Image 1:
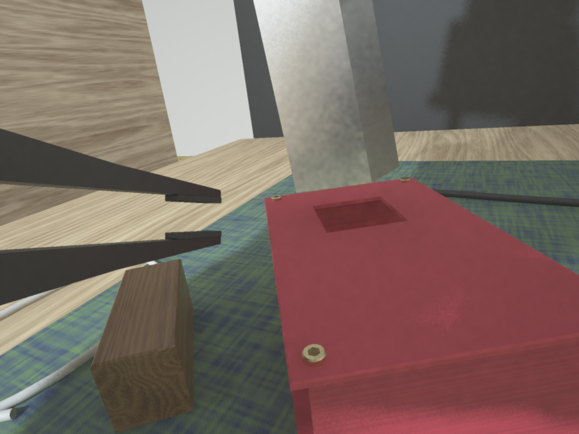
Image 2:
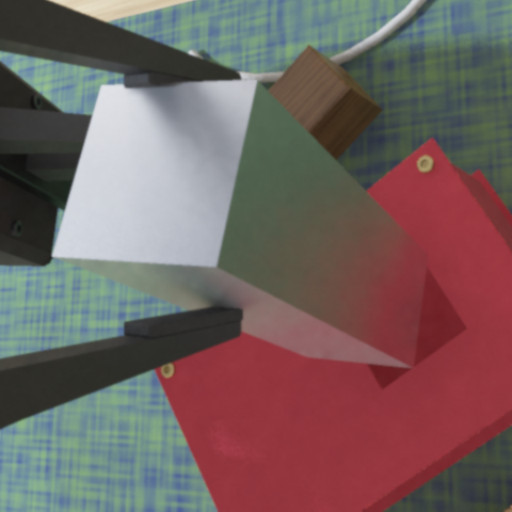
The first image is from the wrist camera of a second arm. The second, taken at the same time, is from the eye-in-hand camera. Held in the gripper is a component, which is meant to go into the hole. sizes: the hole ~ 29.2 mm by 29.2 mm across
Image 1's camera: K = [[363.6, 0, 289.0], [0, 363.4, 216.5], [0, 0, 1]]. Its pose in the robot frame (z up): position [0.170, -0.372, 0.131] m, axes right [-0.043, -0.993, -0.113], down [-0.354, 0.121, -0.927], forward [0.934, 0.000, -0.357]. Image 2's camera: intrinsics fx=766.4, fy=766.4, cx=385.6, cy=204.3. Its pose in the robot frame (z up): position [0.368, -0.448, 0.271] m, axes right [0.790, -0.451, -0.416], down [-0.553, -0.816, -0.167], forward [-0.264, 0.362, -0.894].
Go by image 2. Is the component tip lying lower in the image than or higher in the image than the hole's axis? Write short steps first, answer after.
Tip at (367, 306), hole at (395, 313)
Gap along the axis ≈ 13.8 mm
Pushed straight in, it lands at (389, 308)
Its miss has a component of 4.7 px up in the image
Scale that way ≈ 3.72 px/mm
Offset = 4.7 / 3.72 = 1.3 mm
=> higher
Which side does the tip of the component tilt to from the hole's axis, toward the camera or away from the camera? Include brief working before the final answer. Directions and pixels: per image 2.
Tip at (367, 306)
50 mm back along its center line: (280, 249)
If it were straight, that would be at (256, 293)
The difference has a component of 15.2 px toward the camera
At about 4.25 px/mm, that's 15.2 / 4.25 = 3.6 mm
Its tail end leans asin(3.6 / 50) = 4° that way, so its tip points away from the camera
=> away
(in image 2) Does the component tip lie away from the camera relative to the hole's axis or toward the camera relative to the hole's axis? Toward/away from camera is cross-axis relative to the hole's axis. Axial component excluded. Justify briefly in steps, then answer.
Image 2: tip at (367, 306), hole at (395, 313)
Image 1: tip at (349, 179), hole at (356, 212)
Let g be the gap along the axis, d the offset away from image 2's camera, and s the offset downward in image 2
s ≈ -1.3 mm
In image 2 it looks 7.4 mm out along the axis: 0.41 g + 0.91 d + 0.01 s = 7.4
In image 1 it looks 12.4 mm out along the axis: 0.93 g - 0.33 d - 0.15 s = 12.4
Solving: g = 13.8 mm, d = 1.9 mm
=> away
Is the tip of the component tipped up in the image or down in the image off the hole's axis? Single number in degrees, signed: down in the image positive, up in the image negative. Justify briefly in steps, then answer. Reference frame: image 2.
Tip at (367, 306)
50 mm back along its center line: (280, 249)
If it were straight, that would be at (256, 293)
The difference has a component of 45.8 px up in the image
At about 5.08 px/mm, that's 45.8 / 5.08 = 9.0 mm
Its tail end leans asin(9.0 / 50) = 10° that way, so its tip points down in the image
=> 10
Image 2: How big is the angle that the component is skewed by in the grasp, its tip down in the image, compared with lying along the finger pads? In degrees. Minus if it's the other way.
20
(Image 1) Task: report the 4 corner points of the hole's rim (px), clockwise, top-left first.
(312, 205), (380, 196), (408, 220), (326, 232)
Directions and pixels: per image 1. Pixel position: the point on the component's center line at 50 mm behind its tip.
(321, 36)
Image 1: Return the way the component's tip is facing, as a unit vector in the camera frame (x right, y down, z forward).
[0.22, 0.96, 0.20]
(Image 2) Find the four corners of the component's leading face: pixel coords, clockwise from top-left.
(325, 249), (428, 254), (413, 368), (307, 356)
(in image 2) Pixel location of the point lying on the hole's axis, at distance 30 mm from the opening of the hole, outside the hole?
(344, 308)
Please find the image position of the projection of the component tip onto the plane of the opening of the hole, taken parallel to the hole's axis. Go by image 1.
(351, 214)
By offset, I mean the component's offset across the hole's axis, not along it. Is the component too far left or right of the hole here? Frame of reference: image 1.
left
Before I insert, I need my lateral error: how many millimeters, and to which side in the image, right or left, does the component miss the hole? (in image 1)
2.0 mm, left
